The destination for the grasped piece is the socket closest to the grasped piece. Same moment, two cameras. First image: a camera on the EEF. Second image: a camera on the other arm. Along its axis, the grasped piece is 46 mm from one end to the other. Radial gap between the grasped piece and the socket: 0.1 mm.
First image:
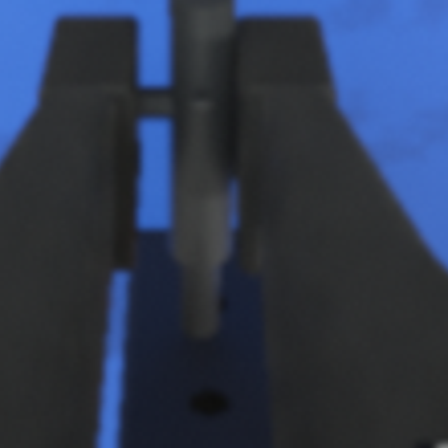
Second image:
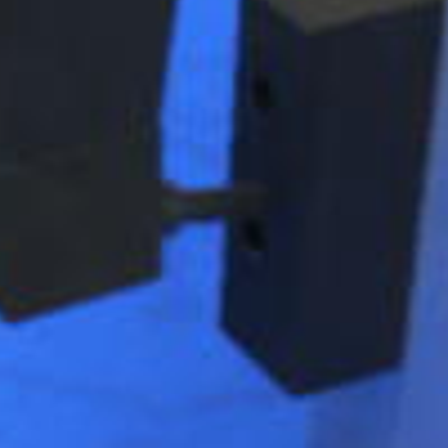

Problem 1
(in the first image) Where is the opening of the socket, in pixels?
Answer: (207, 302)

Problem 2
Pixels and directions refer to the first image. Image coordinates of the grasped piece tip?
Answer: (199, 325)

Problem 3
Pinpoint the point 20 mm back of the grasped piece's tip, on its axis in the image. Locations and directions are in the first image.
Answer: (200, 189)

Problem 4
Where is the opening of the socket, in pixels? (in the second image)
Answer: (253, 235)

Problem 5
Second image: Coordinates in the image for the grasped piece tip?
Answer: (256, 201)

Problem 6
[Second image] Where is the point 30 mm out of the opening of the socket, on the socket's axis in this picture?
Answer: (23, 298)

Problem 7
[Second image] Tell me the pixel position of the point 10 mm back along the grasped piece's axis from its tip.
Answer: (182, 206)

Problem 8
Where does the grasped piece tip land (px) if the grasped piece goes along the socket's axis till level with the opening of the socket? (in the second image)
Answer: (260, 200)

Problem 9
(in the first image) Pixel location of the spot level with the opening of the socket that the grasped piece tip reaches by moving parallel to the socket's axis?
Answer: (199, 329)

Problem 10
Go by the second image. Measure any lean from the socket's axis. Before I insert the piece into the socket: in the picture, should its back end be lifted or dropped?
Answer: Dropped

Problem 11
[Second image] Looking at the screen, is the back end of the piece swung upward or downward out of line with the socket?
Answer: upward

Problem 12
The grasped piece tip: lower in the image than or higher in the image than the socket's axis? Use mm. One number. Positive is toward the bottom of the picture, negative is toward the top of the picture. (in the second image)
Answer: -3.8

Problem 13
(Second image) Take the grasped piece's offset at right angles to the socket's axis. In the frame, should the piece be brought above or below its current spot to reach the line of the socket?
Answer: Below

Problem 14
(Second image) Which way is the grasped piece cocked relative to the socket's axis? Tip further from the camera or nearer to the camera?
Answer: Further

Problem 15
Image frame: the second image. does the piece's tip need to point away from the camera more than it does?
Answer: no

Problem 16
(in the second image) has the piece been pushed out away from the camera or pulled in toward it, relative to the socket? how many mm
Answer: pulled in toward the camera, 3.7 mm

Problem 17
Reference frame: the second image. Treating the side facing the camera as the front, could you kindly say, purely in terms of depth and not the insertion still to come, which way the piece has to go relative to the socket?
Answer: Toward the back
